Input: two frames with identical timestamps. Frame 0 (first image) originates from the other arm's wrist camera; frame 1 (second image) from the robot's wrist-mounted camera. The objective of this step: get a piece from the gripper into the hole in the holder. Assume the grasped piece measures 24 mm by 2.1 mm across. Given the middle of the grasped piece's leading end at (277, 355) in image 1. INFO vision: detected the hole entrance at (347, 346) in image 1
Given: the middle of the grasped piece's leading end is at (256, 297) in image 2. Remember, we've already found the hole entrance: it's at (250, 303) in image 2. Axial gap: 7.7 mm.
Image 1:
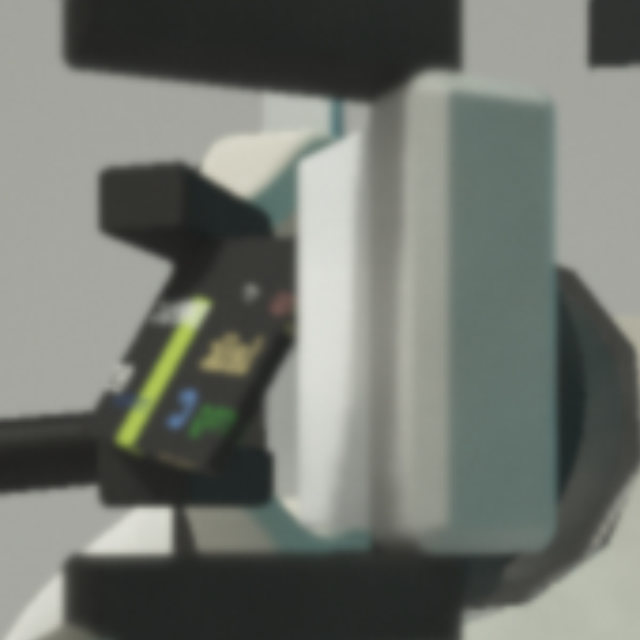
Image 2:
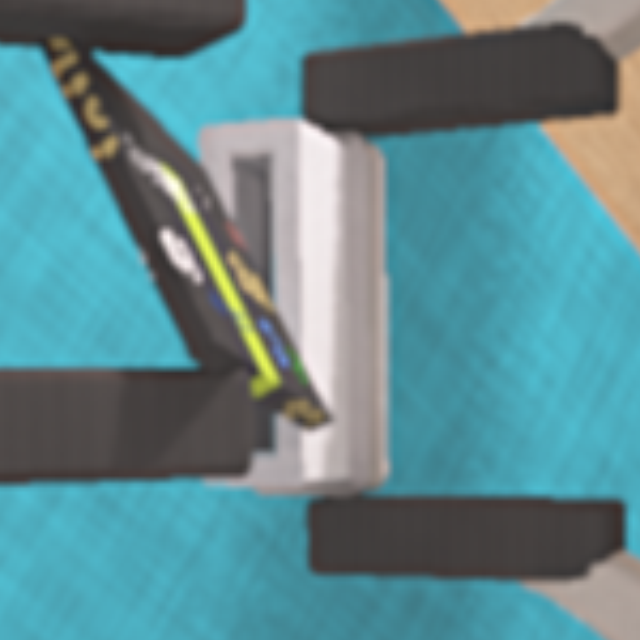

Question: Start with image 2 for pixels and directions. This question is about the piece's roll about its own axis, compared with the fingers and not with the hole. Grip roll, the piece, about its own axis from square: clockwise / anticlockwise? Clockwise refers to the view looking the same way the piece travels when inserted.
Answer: Anticlockwise
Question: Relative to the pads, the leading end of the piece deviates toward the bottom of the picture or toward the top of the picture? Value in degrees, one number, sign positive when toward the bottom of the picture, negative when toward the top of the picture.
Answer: 9
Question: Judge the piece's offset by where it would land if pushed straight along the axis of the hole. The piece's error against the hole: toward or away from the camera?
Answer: Toward
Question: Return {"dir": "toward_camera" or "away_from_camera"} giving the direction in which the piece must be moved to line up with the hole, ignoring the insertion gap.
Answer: {"dir": "away_from_camera"}
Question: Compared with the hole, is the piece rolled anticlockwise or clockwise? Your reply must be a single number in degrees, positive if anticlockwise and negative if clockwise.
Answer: 28
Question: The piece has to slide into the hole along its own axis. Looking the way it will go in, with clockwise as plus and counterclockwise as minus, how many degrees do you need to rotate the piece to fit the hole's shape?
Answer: +28°
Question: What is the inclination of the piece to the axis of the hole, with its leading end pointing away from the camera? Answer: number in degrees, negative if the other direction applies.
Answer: 2
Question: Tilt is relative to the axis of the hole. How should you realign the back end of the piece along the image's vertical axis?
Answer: Tilt it down
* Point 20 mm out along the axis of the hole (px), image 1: (255, 367)
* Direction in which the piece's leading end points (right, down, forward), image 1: [0.49, 0.14, -0.86]
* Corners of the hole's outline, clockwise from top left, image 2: (229, 155), (269, 152), (272, 453), (232, 453)
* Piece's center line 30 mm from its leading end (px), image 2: (133, 193)
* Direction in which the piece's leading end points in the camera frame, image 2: [0.34, 0.16, 0.93]
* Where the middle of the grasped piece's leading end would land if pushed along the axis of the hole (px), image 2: (286, 304)
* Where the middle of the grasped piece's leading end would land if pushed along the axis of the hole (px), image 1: (314, 346)
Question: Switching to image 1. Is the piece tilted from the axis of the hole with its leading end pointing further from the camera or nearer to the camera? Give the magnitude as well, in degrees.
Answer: Further, 2 degrees
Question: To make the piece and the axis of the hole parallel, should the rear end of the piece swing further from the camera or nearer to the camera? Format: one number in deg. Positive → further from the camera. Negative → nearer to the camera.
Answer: 2
